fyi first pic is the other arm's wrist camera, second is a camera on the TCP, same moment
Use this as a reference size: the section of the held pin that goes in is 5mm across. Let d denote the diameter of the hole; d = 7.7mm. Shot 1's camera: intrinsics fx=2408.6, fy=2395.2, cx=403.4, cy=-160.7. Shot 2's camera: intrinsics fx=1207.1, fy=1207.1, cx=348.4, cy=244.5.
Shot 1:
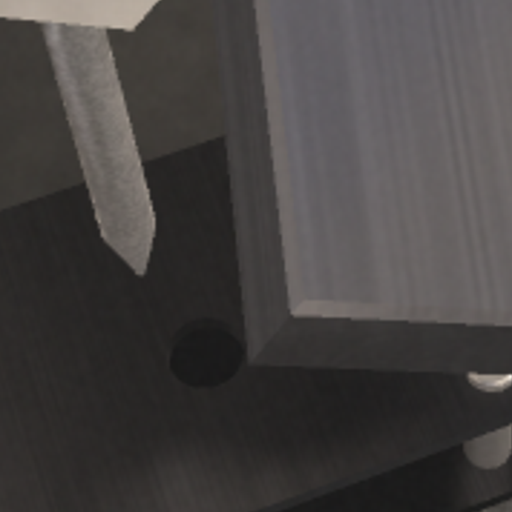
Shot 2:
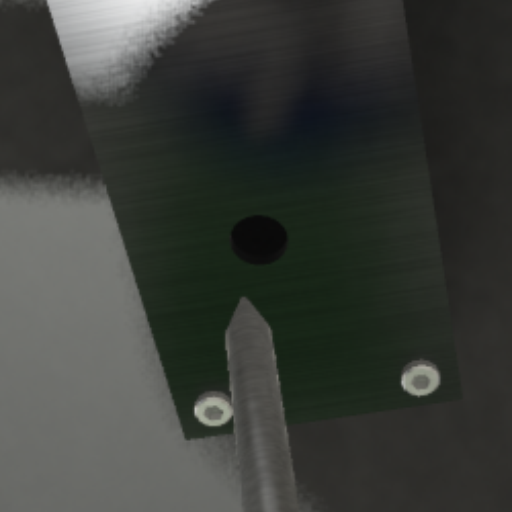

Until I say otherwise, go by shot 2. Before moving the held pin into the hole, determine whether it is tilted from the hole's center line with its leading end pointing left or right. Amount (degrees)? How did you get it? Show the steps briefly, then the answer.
Leading end at (243, 299)
30 mm back along its center line: (265, 468)
If it were straight, that would be at (228, 481)
The difference has a component of 35.8 px right
At about 10.8 px/mm, that's 35.8 / 10.8 = 3.3 mm
Its tail end leans asin(3.3 / 30) = 6° that way, so its leading end points left
Answer: left, 6°
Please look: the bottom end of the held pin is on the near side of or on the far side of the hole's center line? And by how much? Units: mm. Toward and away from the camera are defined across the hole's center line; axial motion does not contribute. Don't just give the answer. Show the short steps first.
Shot 2: leading end at (243, 299), hole at (258, 240)
Shot 1: leading end at (141, 272), hole at (205, 352)
Let g be the gap along the axis, d the offset away from shot 2's camera, and s the offset to the right in shot 2
s ≈ -1.3 mm
In shot 2 it looks 6.8 mm out along the axis: 0.52 g + 0.85 d + 0.01 s = 6.8
In shot 1 it looks -4.6 mm across the axis (right is positive): 0.99 d + 0.1 s = -4.6
Solving: g = 20.5 mm, d = -4.5 mm
Answer: near side, 4.5 mm
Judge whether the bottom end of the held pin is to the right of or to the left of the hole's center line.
left
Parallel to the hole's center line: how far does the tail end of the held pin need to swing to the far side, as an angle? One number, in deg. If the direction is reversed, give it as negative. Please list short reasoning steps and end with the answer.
Leading end at (243, 299)
30 mm back along its center line: (265, 468)
If it were straight, that would be at (228, 481)
The difference has a component of 13.5 px to the near side
At about 8.1 px/mm, that's 13.5 / 8.1 = 1.7 mm
Its tail end leans asin(1.7 / 30) = 3° that way, so its leading end points to the far side
Answer: +3
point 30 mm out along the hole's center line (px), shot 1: (180, 205)
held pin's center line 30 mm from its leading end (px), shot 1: (85, 72)
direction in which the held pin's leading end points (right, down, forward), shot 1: [0.08, 0.69, 0.72]
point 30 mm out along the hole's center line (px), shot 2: (248, 383)
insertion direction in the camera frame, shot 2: [-0.03, -0.52, 0.85]
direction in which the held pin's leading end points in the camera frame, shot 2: [-0.14, -0.48, 0.86]
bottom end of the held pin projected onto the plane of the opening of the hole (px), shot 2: (251, 210)
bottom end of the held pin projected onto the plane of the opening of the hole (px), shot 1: (160, 368)
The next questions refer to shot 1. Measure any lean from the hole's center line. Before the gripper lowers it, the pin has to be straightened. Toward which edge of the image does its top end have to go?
Right
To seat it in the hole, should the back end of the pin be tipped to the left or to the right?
right
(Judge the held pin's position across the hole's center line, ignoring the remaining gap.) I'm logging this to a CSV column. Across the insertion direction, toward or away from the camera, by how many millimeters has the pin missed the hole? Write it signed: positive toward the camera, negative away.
0.7
